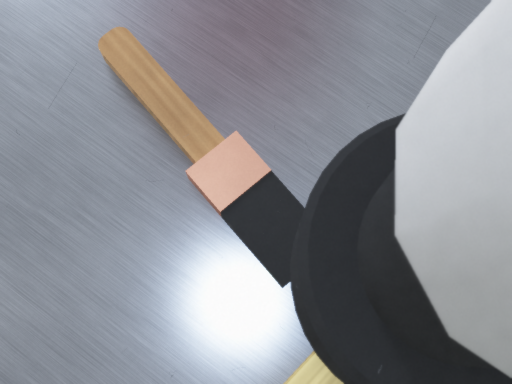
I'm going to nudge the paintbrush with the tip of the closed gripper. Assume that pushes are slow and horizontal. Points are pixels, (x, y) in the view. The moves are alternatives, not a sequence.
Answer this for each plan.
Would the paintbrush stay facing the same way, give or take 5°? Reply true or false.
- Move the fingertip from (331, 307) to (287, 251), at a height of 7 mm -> true
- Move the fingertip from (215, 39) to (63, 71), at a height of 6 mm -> false
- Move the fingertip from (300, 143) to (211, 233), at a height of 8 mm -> false
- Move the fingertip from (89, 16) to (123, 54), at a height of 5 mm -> true
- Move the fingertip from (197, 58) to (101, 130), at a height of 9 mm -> false
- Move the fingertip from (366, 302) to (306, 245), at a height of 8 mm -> true
